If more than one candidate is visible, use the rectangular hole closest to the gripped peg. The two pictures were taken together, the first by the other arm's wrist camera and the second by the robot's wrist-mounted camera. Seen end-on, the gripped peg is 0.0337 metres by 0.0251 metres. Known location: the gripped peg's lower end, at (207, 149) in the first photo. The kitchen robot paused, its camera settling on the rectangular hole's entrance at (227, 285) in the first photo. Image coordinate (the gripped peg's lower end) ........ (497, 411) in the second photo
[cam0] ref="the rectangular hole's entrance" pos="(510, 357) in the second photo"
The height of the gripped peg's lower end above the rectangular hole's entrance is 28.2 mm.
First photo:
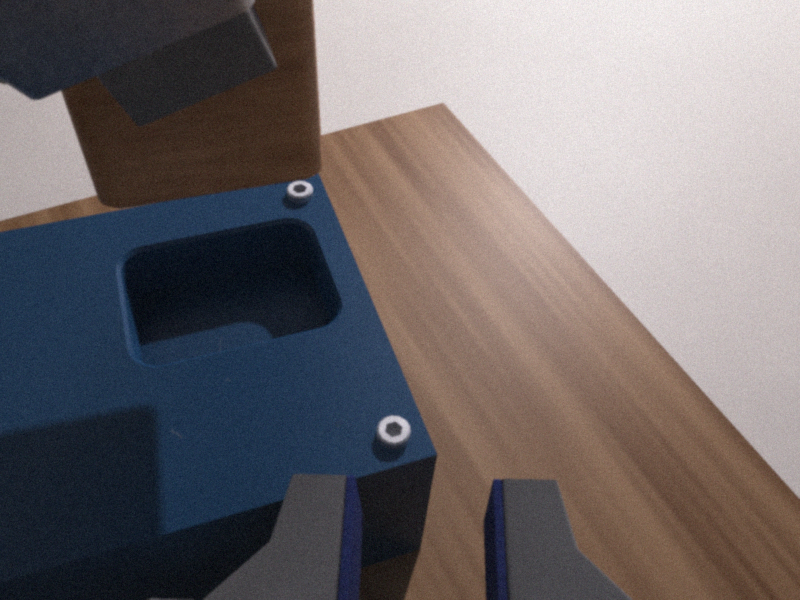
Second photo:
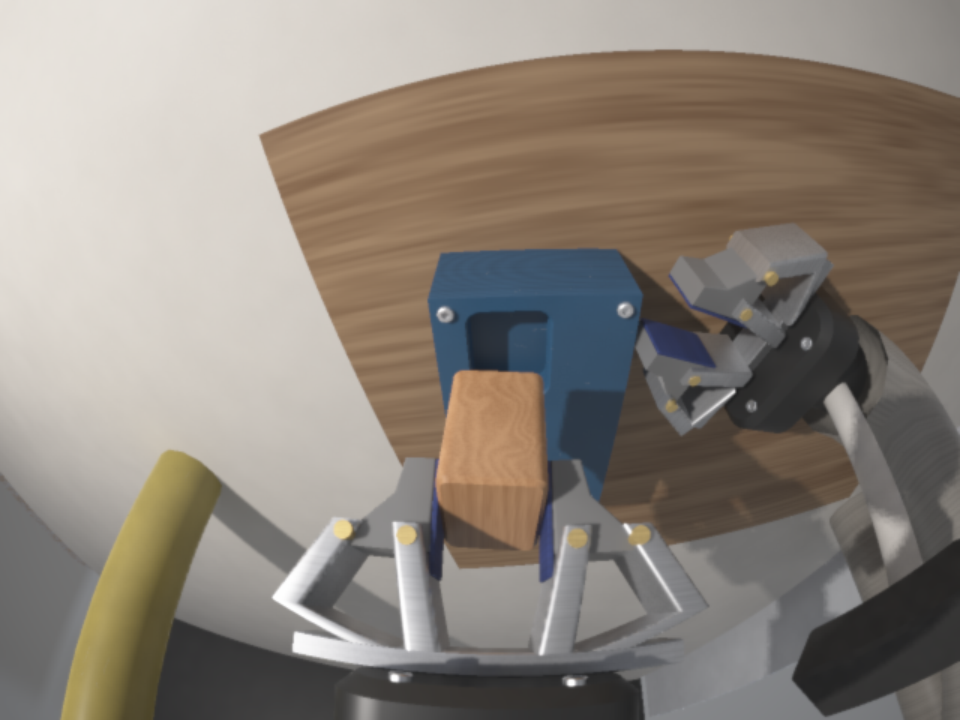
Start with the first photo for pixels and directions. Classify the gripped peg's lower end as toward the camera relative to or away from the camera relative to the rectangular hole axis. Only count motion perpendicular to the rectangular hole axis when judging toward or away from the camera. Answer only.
away

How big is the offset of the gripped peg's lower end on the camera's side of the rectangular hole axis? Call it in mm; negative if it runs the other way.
-4

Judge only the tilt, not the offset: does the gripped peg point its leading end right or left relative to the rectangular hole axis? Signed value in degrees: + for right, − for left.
1

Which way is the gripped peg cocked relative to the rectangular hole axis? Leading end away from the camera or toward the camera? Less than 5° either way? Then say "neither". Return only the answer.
neither

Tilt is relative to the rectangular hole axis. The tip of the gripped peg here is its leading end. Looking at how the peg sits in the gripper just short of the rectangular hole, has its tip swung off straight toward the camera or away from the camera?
Its tip has swung 2° toward the camera.

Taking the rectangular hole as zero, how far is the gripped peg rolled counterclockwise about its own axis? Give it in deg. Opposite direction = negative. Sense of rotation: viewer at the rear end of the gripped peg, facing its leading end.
-3

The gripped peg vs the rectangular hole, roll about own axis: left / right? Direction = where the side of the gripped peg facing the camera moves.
left

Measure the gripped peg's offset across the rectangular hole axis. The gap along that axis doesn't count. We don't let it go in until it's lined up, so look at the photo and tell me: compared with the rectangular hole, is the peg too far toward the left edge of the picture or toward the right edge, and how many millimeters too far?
Toward the right edge, 1 mm

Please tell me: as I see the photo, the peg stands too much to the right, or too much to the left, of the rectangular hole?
Too much to the right
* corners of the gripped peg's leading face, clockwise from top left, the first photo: (103, 123), (290, 98), (318, 177), (108, 210)
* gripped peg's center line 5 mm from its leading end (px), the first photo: (202, 123)
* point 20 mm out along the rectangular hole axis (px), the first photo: (212, 205)
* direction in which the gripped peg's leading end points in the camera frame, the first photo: [-0.03, 0.67, 0.74]
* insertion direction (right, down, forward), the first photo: [-0.05, 0.65, 0.76]
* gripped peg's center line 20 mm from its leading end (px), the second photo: (494, 464)
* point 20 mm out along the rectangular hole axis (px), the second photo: (511, 395)
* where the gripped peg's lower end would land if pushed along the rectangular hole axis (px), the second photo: (498, 355)
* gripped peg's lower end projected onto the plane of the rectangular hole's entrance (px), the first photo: (229, 268)

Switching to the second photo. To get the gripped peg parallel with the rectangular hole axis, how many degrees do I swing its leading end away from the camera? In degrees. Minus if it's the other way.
0
